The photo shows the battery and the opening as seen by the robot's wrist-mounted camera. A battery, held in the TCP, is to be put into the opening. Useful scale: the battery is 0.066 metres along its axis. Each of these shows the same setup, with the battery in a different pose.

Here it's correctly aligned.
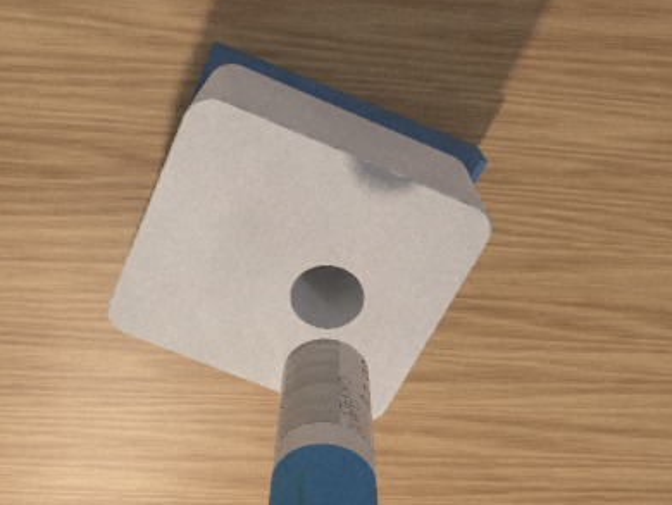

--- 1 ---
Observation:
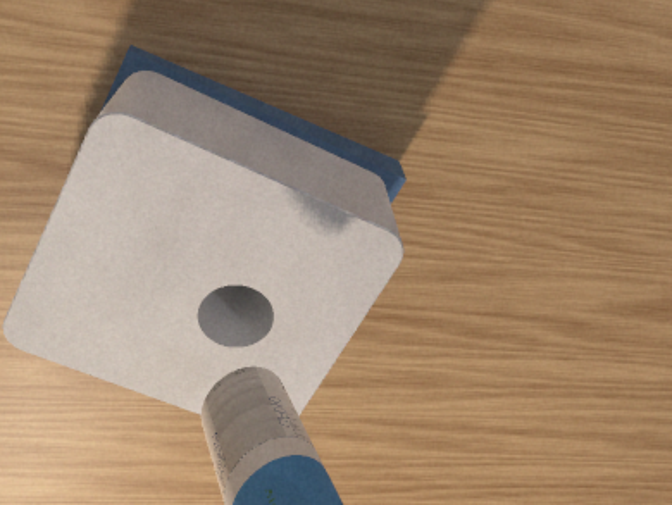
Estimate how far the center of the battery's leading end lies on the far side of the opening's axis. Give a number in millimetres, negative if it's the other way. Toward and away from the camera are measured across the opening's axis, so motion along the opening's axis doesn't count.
2.4

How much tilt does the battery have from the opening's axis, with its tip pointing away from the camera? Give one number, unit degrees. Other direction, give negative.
11
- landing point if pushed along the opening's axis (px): (250, 325)

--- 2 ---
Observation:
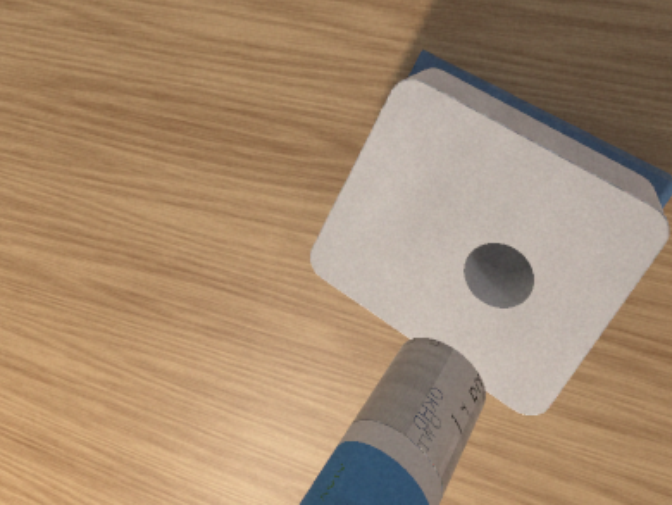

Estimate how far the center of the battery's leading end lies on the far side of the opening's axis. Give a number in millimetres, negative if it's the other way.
-1.2

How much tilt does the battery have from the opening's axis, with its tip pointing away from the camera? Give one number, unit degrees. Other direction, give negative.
-17
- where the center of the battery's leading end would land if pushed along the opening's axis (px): (480, 264)

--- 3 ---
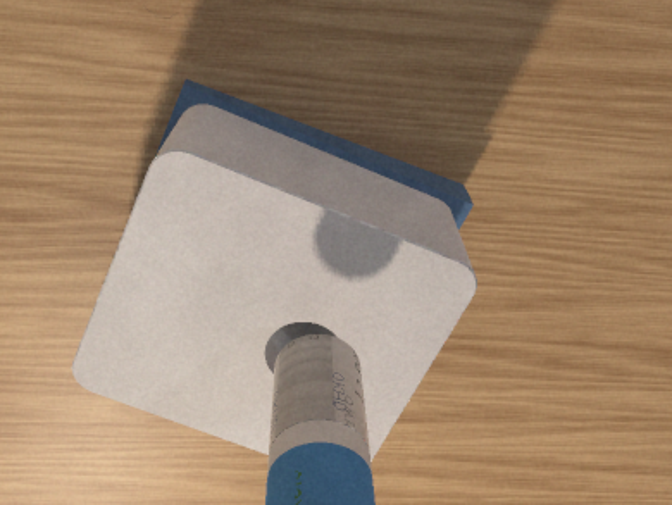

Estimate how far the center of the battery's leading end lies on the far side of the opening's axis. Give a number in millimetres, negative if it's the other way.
-9.4

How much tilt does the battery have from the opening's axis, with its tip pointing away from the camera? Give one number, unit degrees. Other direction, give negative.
-1
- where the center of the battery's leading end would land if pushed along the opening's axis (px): (318, 322)

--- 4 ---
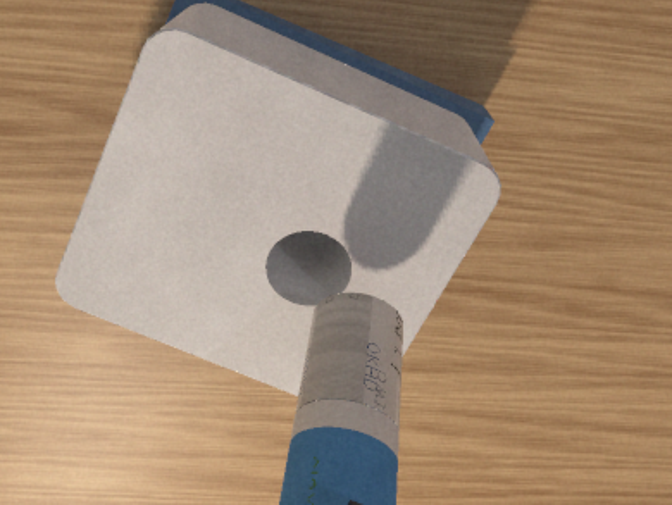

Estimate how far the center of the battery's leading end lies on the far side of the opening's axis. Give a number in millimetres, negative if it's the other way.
3.9

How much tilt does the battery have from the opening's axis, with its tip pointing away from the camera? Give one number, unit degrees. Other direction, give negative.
-18
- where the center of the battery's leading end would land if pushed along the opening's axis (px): (356, 285)

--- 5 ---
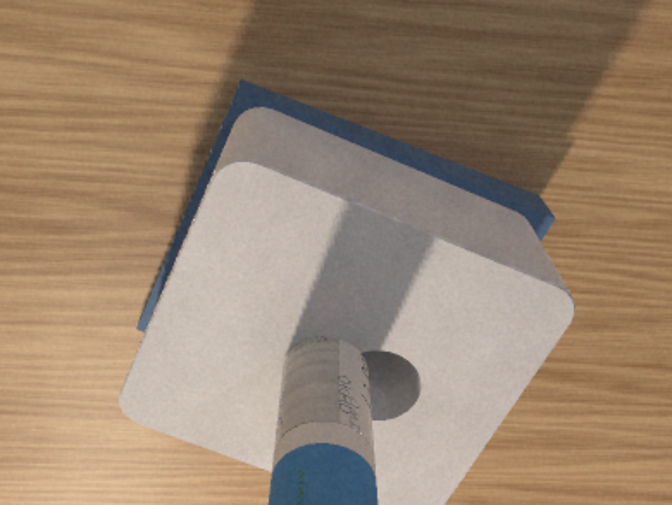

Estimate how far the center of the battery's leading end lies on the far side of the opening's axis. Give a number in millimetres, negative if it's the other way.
-4.9

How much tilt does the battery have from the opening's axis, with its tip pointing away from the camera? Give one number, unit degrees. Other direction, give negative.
0
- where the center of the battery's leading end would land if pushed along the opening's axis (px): (325, 369)

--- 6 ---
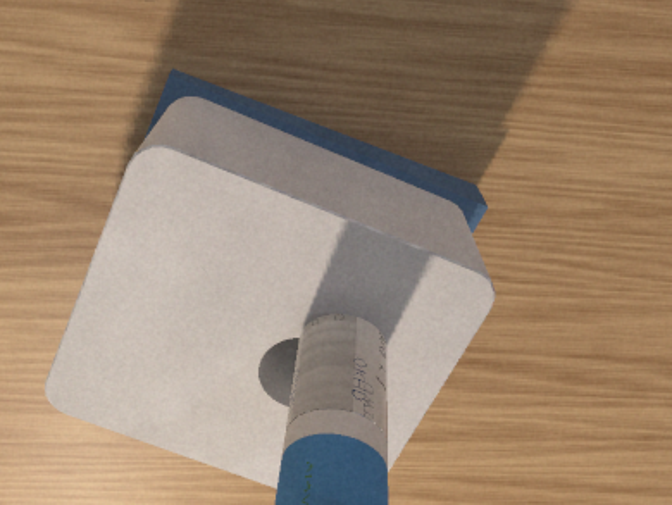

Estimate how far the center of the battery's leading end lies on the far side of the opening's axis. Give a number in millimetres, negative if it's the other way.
-9.0

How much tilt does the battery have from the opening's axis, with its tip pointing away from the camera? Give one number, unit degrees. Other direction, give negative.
-8
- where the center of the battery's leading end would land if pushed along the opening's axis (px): (342, 340)

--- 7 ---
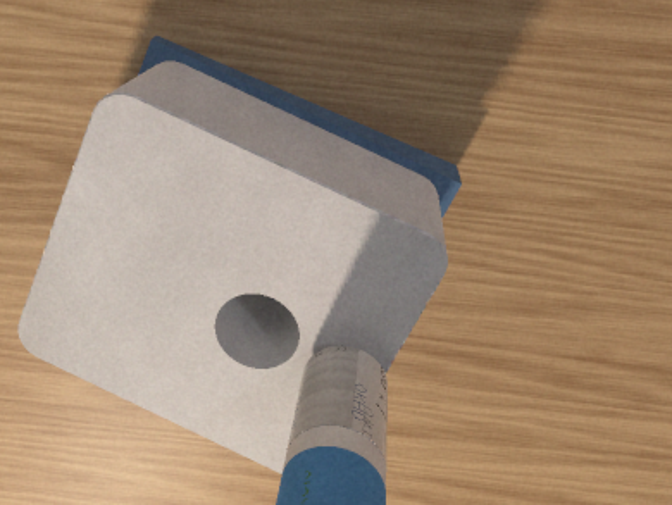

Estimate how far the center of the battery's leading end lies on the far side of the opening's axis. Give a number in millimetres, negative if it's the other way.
4.6

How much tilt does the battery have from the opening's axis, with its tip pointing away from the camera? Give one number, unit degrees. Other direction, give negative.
0
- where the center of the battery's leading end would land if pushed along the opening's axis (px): (345, 373)
